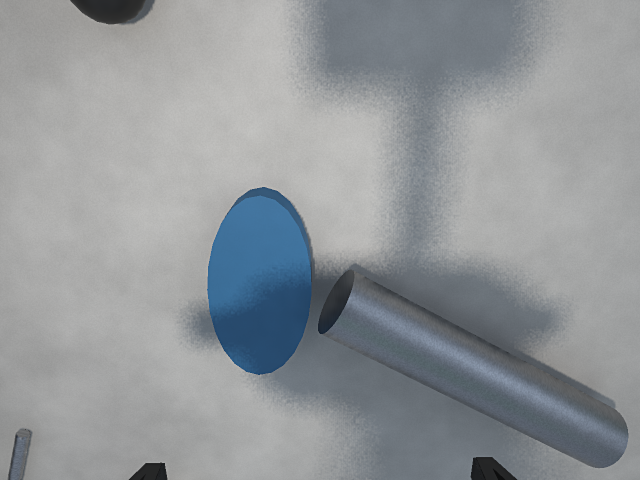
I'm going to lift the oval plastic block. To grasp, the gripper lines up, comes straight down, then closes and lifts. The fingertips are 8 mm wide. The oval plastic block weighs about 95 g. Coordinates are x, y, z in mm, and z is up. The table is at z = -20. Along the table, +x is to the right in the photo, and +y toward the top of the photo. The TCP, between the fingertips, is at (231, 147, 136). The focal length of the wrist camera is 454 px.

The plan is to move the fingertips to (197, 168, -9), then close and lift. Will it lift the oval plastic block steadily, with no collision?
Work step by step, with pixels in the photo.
Open fingertips: (180, 234) and (336, 232)
Their height above the table: 11 mm
Way in: clear.
The fingers overlap it by 9 mm from their tips.
Width at the pads: 51 mm
Once gripped, the pads press on it about 15° from head-on.
Weight: about 95 g
Center of mass: (261, 284), 34 mm horizontally from the middle of where it's gripped
The pads can hold that.
Answer: Yes

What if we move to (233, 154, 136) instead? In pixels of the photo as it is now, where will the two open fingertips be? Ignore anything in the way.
(170, 453) and (481, 448)

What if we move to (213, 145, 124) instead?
(123, 446) and (403, 441)
